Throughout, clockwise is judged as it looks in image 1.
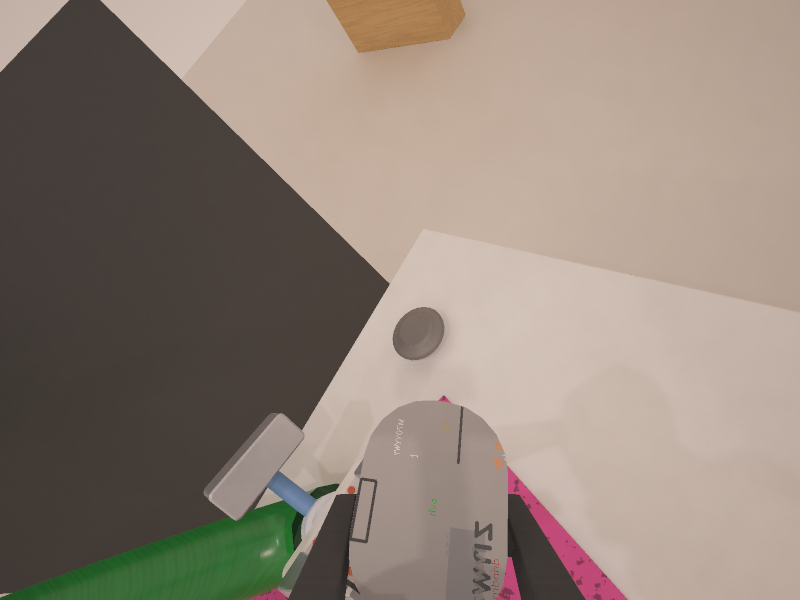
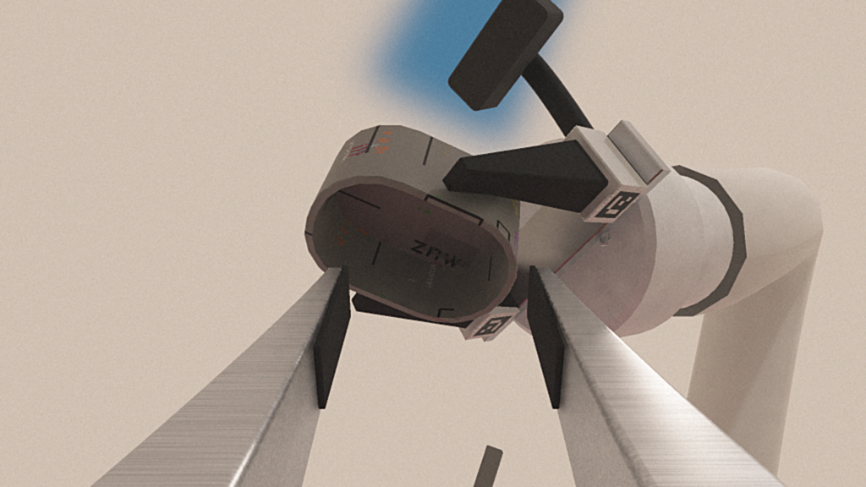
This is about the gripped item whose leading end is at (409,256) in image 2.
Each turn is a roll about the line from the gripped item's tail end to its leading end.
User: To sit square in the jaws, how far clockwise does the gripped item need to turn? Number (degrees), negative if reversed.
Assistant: -8
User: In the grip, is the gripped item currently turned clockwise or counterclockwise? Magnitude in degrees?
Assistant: clockwise, 8 degrees
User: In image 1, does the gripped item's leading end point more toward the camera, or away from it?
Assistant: away
